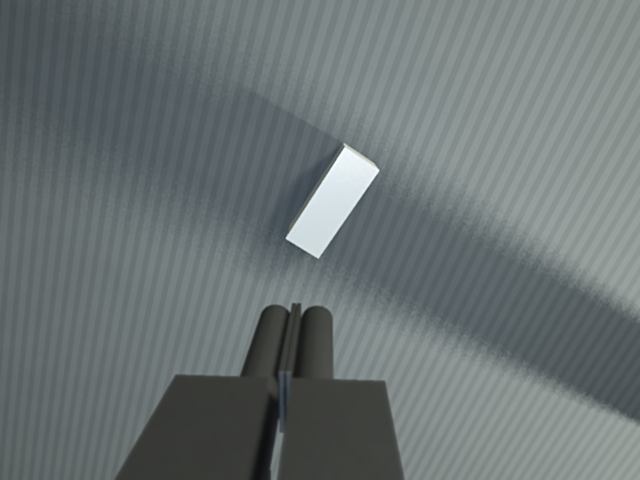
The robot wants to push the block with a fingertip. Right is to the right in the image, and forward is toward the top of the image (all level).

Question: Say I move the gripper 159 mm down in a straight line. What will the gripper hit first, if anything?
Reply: The block
